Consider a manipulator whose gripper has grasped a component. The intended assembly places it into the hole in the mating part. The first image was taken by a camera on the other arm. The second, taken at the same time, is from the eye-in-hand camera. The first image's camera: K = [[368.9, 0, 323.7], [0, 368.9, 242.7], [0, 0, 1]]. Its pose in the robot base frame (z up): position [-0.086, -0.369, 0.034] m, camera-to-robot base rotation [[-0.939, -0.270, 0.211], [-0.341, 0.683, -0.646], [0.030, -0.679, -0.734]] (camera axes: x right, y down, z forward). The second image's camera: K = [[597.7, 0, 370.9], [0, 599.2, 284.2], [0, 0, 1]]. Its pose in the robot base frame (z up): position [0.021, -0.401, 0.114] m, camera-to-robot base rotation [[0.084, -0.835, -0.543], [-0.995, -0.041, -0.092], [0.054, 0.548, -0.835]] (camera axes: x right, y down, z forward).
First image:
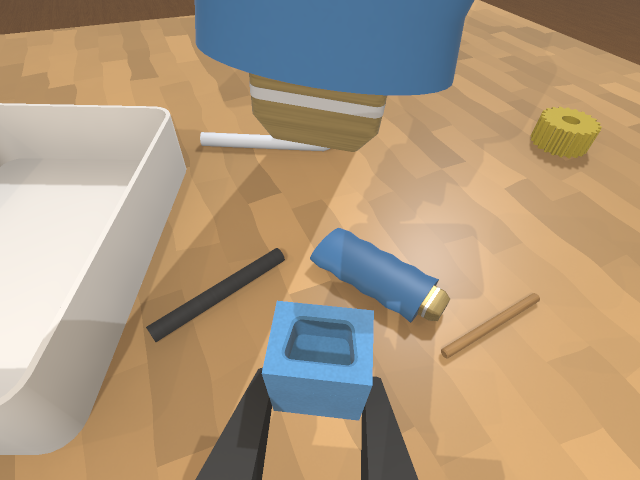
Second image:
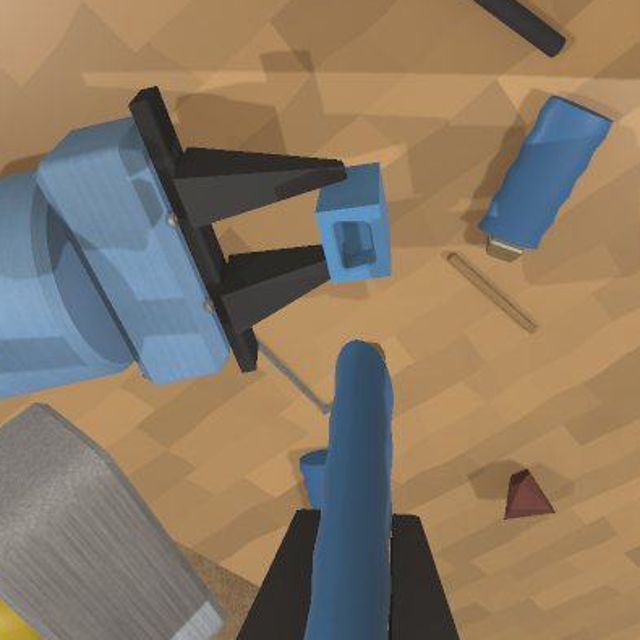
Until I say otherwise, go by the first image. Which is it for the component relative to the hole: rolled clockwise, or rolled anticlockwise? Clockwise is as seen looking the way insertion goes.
Clockwise
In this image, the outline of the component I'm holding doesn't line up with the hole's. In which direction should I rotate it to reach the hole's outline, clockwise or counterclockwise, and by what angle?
Counterclockwise, 3.3°.
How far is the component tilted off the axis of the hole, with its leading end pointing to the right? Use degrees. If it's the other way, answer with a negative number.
-3.5
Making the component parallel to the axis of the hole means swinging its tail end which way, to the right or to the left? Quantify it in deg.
3.5° left
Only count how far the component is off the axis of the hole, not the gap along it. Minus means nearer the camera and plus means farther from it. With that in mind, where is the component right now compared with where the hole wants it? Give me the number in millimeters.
+5.8 mm
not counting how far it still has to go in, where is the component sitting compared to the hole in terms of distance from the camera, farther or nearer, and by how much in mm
farther, 5.8 mm
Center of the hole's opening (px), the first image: (321,340)
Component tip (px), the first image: (318,129)
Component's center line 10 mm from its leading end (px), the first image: (323,57)
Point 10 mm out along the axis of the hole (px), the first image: (321,321)
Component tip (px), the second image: (366,359)
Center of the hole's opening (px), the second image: (354,245)
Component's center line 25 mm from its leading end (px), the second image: (361,448)
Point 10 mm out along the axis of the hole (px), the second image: (353,262)
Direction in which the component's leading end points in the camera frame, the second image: [0.04, -0.61, 0.79]
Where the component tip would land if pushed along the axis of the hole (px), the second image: (371,238)
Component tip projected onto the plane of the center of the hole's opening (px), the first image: (316,319)
